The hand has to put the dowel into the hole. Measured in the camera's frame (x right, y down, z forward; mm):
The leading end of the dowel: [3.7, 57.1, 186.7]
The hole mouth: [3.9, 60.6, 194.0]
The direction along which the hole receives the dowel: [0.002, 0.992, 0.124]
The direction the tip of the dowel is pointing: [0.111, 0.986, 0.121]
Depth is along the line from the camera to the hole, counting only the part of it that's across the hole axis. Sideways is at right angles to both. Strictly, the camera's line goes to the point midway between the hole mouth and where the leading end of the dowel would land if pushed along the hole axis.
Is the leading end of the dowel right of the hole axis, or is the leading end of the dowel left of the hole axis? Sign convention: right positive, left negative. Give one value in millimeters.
-0.1

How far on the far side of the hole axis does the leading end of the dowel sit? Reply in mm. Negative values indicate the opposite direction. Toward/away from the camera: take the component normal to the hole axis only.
-6.8

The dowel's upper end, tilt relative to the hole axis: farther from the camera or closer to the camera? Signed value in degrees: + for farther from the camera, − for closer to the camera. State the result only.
0

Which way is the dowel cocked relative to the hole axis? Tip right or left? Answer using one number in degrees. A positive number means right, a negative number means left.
6
